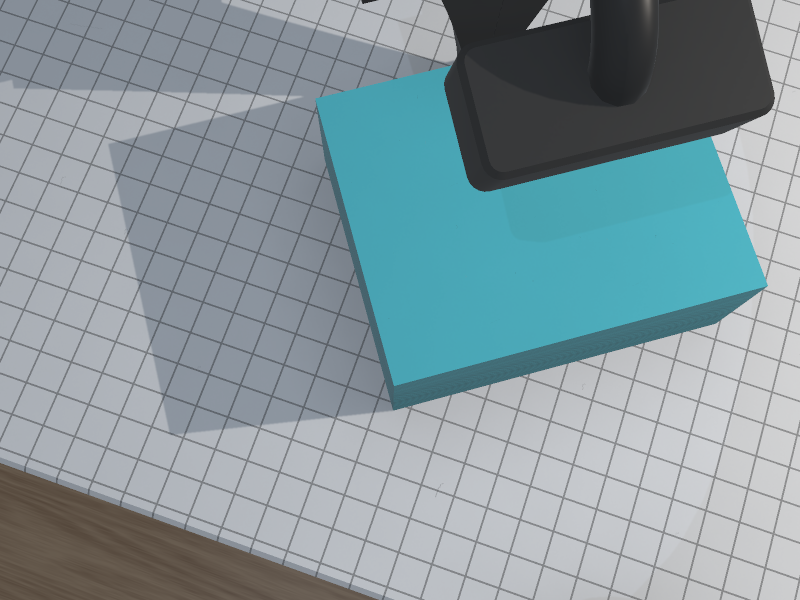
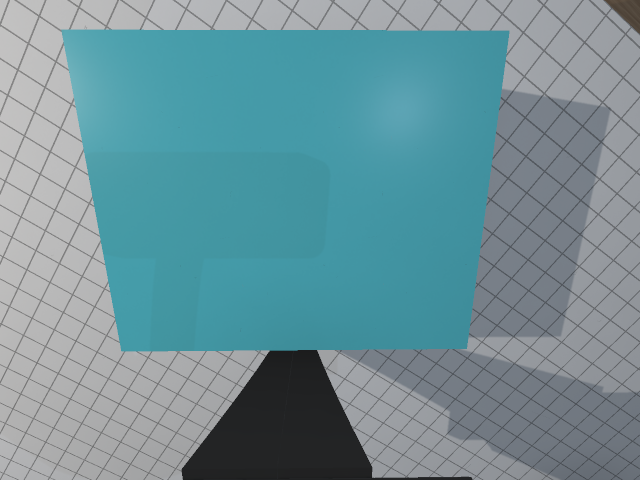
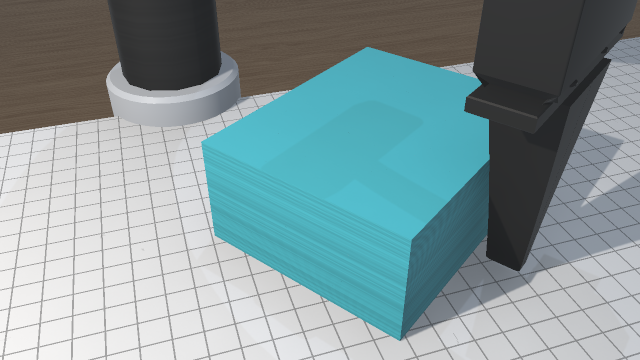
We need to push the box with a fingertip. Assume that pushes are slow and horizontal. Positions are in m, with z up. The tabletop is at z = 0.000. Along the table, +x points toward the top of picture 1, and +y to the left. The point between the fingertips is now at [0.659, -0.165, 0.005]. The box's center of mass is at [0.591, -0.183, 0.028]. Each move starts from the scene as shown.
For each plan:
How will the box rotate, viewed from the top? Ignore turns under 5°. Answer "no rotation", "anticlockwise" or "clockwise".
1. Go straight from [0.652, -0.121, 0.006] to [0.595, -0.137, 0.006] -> anticlockwise
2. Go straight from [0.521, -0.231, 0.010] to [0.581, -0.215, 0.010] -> anticlockwise
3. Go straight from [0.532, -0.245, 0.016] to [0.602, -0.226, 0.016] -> anticlockwise
